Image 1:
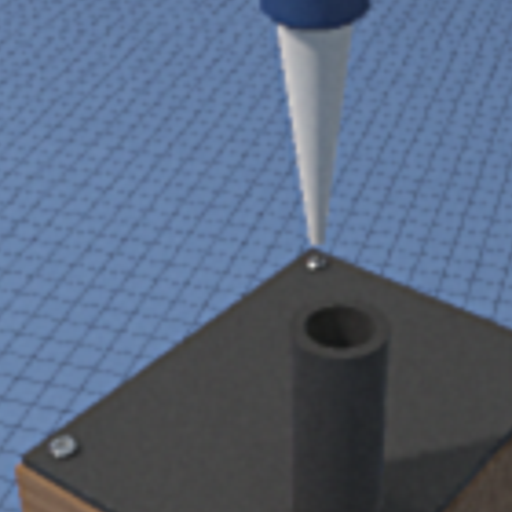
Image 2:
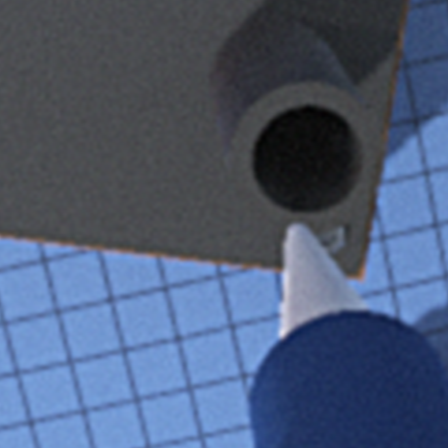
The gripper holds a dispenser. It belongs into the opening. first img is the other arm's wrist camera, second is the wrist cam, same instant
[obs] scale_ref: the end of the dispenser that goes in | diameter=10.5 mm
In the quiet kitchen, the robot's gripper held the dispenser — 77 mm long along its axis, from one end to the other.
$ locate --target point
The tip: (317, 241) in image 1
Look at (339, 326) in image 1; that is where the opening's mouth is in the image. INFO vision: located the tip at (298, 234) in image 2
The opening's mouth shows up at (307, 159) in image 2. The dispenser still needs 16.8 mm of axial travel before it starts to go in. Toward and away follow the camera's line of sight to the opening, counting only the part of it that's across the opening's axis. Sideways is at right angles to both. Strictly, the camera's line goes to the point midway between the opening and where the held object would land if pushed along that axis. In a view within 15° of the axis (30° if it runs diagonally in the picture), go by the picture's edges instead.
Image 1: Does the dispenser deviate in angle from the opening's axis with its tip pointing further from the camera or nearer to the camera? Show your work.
If it were straight, the dispenser would be seen about 58° from end-on
It's seen about 56° from end-on
Its tail end leans 58 - 56 = 2° nearer to the camera, so its tip points further from the camera
Answer: further
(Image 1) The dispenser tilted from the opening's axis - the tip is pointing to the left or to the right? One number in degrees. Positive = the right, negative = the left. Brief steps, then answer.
Tip at (317, 241)
30 mm back along its center line: (315, 58)
If it were straight, that would be at (319, 55)
The difference has a component of 3.9 px to the left
At about 7.37 px/mm, that's 3.9 / 7.37 = 0.5 mm
Its tail end leans asin(0.5 / 30) = 1° that way, so its tip points to the right
Answer: 1
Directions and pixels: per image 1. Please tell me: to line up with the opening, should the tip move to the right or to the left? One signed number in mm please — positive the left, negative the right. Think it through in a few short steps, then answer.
Tip at (317, 241), opening at (339, 326)
Gap along the axis ≈ 16.8 mm
Pushed straight in, it lands at (316, 331)
Its miss has a component of 23.2 px to the left
Scale that way ≈ 6.33 px/mm
Offset = 23.2 / 6.33 = 3.7 mm
Answer: -3.7
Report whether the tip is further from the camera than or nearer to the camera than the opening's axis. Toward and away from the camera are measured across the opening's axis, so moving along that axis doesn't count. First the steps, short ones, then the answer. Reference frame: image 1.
Image 1: tip at (317, 241), opening at (339, 326)
Image 2: tip at (298, 234), opening at (307, 159)
Let g be the gap along the axis, d the offset away from image 1's camera, and s the offset to the right in image 1
s ≈ -3.7 mm
In image 1 it looks 12.7 mm out along the axis: 0.81 g + 0.59 d + 0.01 s = 12.7
In image 2 it looks 6.1 mm out along the axis: 0.27 g - 0.96 d - 0.07 s = 6.1
Solving: g = 16.7 mm, d = -1.4 mm
Answer: nearer
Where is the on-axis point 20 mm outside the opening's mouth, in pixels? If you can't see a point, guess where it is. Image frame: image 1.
(342, 219)
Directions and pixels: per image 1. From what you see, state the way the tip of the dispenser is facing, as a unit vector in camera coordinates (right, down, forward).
[0.00, 0.80, 0.60]
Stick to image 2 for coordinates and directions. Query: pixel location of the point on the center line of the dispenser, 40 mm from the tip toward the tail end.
(353, 415)
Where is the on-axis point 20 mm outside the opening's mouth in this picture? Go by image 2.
(330, 213)
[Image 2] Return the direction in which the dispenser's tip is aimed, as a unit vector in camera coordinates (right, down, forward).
[0.00, -0.21, 0.98]
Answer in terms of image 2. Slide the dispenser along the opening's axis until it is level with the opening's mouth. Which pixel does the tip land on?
(281, 187)
